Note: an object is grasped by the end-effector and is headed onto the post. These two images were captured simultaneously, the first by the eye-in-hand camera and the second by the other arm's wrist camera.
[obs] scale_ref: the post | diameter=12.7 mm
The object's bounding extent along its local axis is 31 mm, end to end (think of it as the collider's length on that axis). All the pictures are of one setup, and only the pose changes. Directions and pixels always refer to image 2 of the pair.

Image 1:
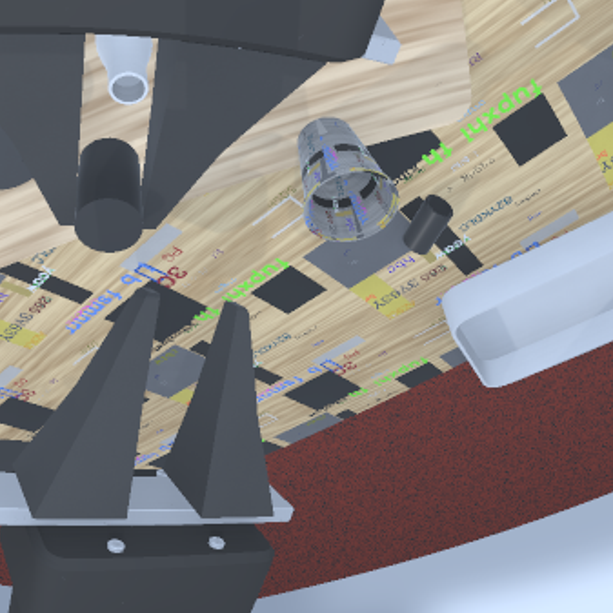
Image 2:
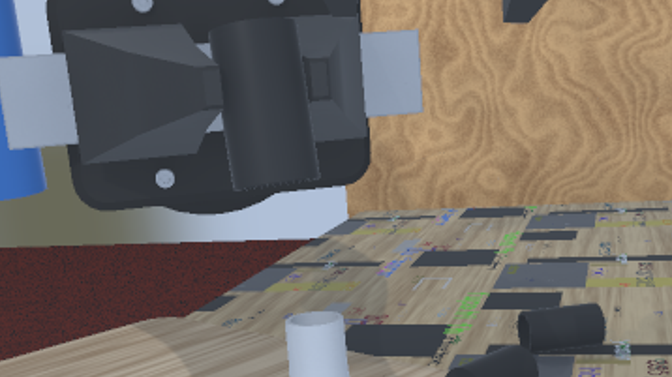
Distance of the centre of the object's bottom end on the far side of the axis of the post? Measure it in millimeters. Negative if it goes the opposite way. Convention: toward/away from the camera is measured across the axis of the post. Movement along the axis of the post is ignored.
-7.8
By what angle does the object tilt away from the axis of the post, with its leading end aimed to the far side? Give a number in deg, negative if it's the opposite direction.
-8

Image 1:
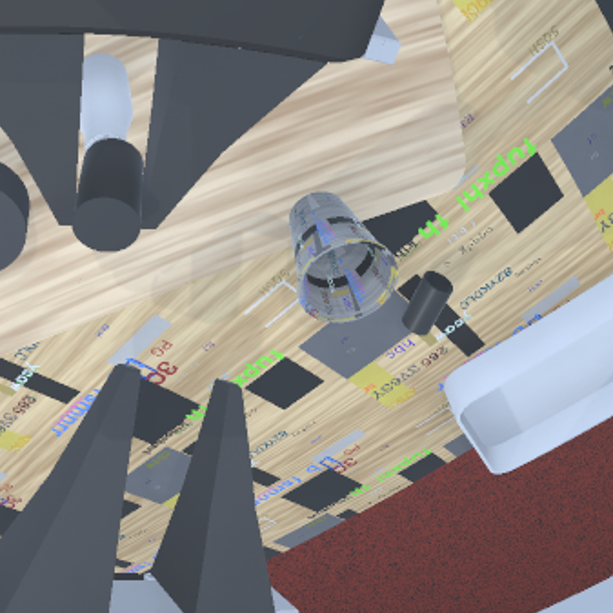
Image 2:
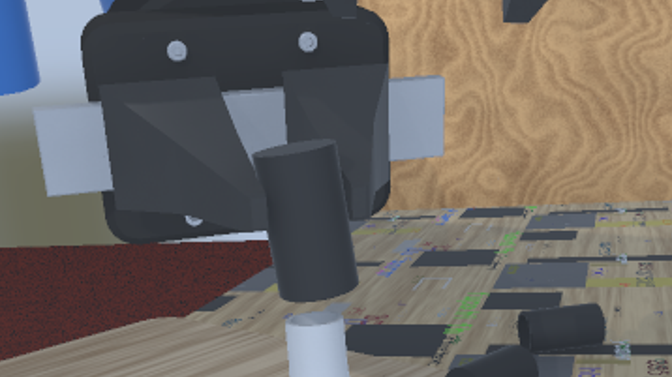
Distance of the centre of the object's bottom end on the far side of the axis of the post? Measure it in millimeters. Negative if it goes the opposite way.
0.2
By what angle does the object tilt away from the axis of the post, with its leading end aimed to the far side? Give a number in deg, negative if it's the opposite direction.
3

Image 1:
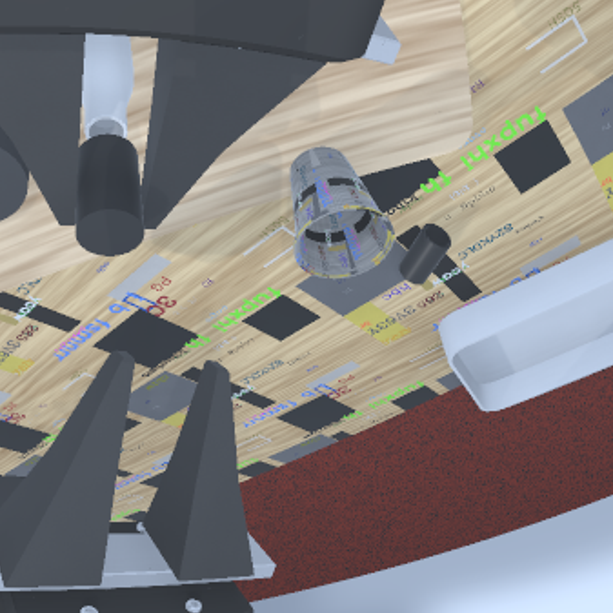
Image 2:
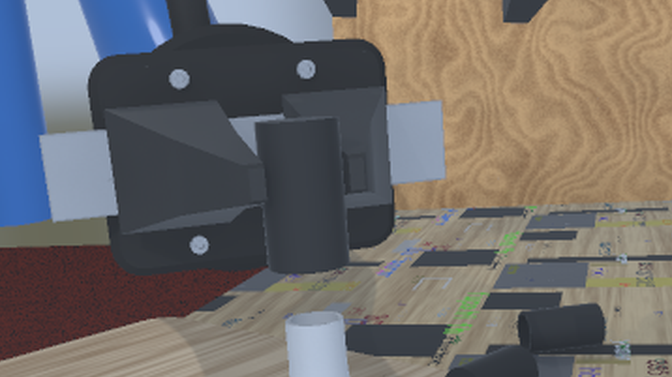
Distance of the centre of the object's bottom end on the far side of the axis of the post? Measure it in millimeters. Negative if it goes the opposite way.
-0.1
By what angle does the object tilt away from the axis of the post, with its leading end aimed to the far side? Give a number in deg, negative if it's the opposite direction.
0

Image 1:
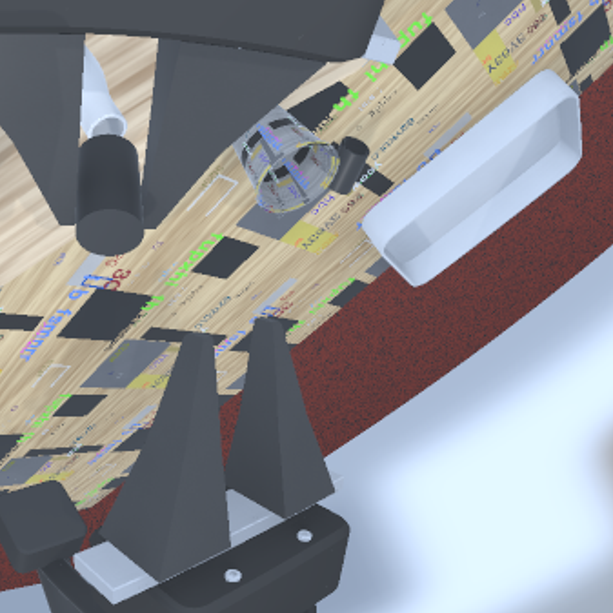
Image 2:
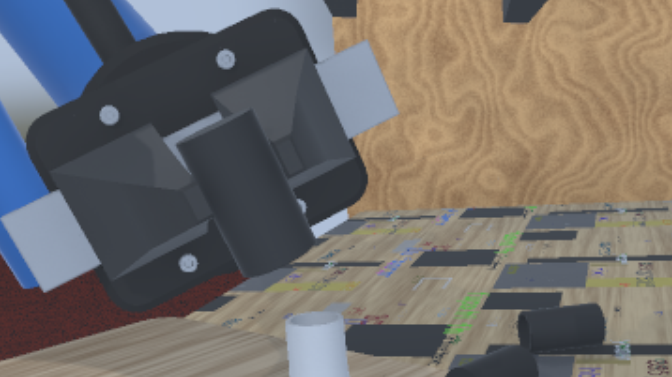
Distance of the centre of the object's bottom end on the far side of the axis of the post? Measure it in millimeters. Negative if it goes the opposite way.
0.8
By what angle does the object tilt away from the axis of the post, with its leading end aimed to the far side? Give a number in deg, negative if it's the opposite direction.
3

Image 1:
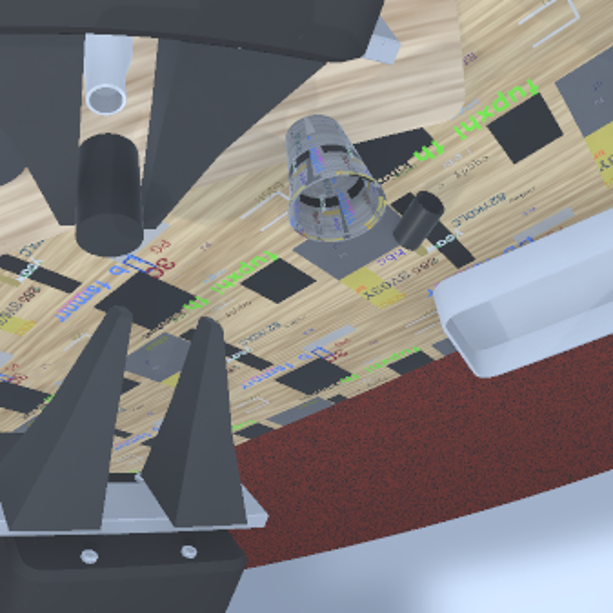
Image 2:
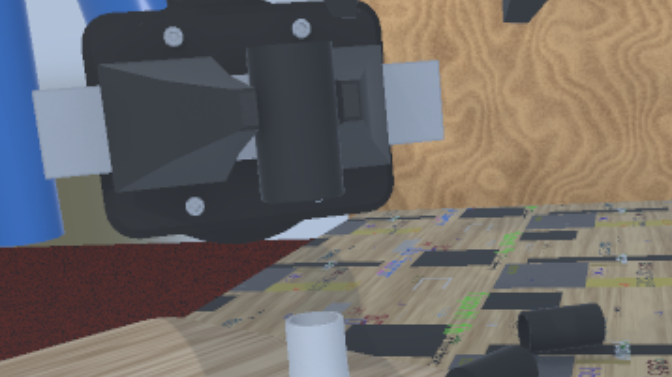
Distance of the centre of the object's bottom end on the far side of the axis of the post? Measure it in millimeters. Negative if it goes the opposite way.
0.0
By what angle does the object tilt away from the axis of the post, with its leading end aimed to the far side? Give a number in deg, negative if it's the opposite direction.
0

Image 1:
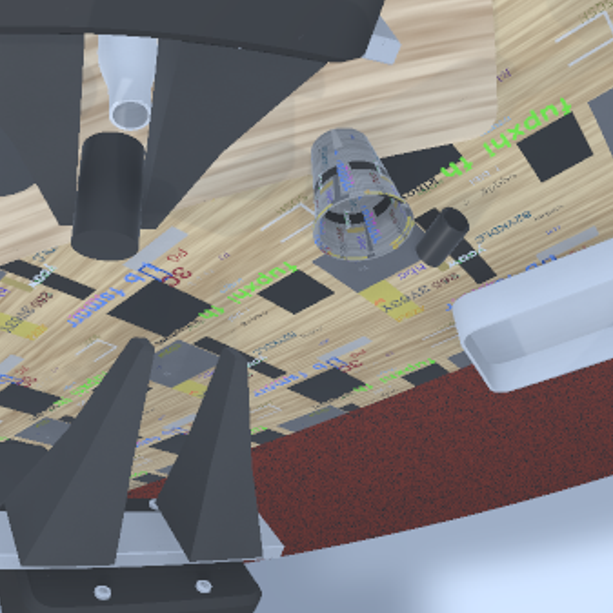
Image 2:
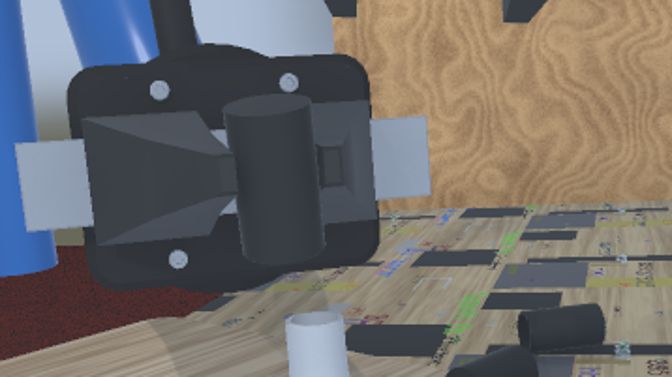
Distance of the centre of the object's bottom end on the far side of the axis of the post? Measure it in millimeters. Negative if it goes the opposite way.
-0.8
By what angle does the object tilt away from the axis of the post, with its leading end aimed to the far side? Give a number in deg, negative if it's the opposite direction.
12
